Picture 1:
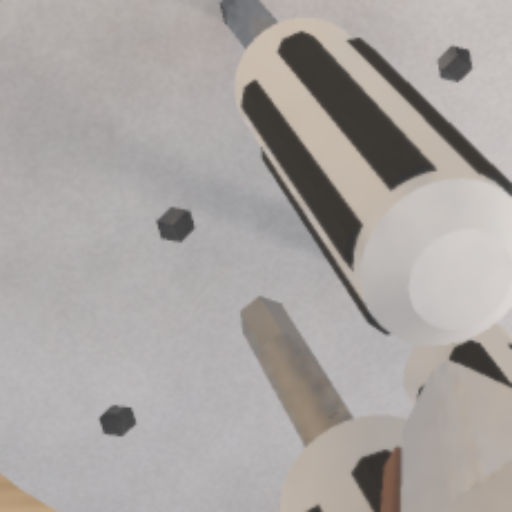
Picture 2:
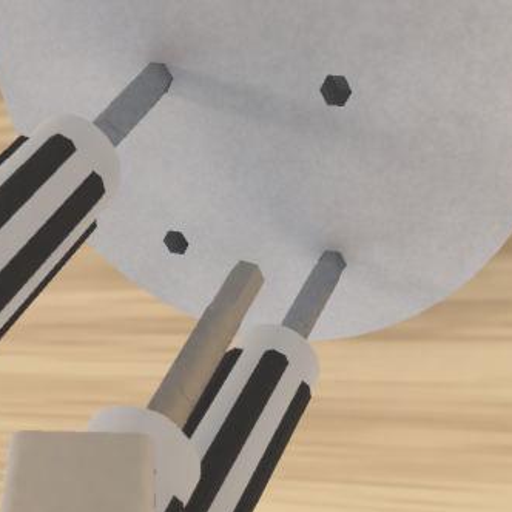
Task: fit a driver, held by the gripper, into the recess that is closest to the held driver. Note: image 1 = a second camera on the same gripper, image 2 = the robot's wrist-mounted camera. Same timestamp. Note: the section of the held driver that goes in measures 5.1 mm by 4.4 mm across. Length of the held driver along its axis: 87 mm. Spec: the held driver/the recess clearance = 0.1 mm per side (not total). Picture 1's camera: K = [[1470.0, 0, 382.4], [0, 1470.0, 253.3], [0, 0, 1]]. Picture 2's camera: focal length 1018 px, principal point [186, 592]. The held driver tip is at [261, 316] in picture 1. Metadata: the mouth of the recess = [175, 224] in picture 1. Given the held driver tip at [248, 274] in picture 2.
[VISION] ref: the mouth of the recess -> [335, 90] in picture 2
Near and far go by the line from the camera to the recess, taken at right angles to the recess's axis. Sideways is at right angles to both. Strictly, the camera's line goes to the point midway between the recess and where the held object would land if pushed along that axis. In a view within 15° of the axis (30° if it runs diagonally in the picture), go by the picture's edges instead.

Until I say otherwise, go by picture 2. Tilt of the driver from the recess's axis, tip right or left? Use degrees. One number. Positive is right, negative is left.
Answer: 0
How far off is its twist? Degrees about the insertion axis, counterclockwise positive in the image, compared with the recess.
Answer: -9
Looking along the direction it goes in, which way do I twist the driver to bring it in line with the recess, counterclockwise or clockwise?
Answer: Twist it 9° counterclockwise.
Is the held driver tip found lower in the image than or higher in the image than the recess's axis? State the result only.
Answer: Lower
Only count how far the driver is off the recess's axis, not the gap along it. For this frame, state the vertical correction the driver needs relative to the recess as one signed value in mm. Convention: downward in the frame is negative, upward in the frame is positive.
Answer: +7 mm
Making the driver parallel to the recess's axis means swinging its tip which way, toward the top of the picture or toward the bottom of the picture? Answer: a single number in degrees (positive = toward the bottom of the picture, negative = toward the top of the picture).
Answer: 3
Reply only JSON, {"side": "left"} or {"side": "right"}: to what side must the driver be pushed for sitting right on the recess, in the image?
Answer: {"side": "left"}
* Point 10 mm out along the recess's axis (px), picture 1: [189, 255]
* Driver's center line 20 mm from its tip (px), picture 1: [311, 401]
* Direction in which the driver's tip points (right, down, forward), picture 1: [-0.31, -0.36, 0.88]
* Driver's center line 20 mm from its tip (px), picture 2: [195, 364]
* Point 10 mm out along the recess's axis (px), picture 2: [316, 118]
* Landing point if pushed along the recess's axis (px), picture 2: [337, 137]
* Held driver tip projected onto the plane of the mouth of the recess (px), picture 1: [188, 173]
